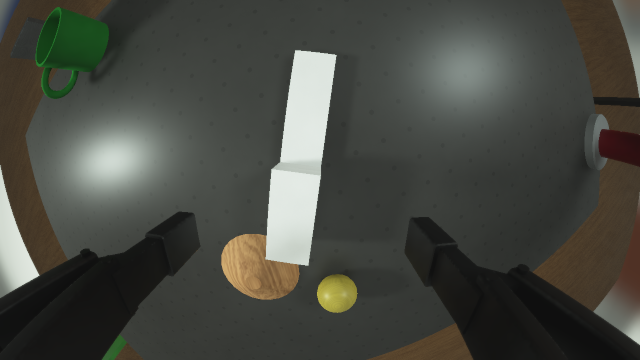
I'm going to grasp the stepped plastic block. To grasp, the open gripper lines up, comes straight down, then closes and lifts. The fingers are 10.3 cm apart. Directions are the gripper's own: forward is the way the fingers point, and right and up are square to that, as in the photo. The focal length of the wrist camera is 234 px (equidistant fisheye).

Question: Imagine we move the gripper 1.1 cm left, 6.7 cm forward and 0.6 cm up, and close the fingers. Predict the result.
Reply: It's held firmly, and lifts cleanly.

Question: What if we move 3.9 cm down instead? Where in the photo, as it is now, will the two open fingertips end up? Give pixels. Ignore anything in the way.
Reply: [211, 291] and [394, 297]

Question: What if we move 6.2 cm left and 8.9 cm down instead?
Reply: [157, 324] and [287, 350]

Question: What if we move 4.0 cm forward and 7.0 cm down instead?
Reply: [239, 289] and [374, 293]
